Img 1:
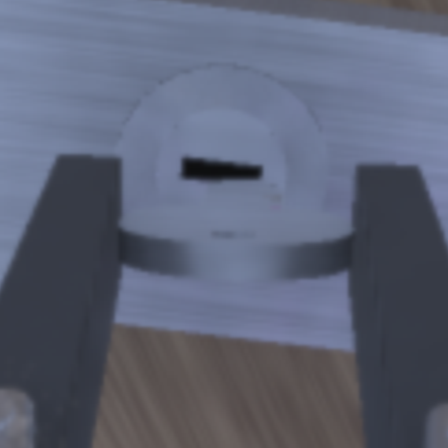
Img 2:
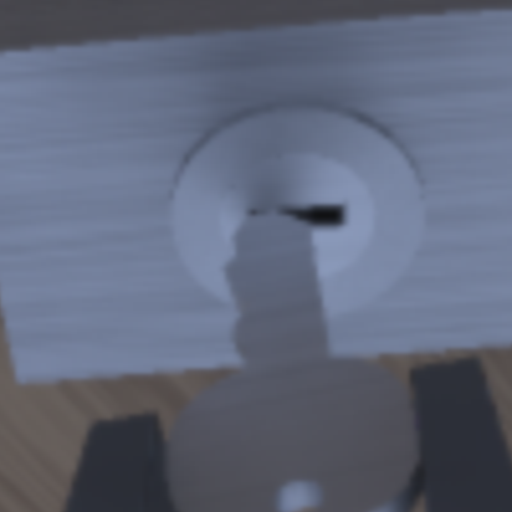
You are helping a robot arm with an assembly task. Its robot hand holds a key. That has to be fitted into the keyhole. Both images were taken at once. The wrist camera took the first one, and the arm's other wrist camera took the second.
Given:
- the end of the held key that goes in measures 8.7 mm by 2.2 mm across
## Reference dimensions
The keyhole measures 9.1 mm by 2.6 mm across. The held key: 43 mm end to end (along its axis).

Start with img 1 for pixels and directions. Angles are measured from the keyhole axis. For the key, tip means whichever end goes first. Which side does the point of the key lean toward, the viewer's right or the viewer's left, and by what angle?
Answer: The viewer's right, 4°
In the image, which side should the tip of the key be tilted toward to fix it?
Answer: Left
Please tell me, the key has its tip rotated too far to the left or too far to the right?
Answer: Too far to the right.
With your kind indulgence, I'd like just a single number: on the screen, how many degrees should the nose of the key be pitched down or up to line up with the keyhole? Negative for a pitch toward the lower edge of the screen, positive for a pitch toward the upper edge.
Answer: +4°
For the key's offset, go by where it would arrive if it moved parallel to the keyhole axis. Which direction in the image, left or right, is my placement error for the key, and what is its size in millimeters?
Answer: Right, 3.1 mm
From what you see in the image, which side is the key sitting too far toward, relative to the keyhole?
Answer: The right
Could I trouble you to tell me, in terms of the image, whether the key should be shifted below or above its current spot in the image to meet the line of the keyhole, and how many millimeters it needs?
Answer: Above, 1.6 mm
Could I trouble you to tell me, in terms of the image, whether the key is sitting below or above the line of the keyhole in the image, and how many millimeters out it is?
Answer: Below, 1.6 mm
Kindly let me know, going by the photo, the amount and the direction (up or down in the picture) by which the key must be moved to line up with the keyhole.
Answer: Up, 1.6 mm
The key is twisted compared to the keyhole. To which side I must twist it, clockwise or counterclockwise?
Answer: Clockwise
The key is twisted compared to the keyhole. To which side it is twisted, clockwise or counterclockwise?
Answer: Counterclockwise
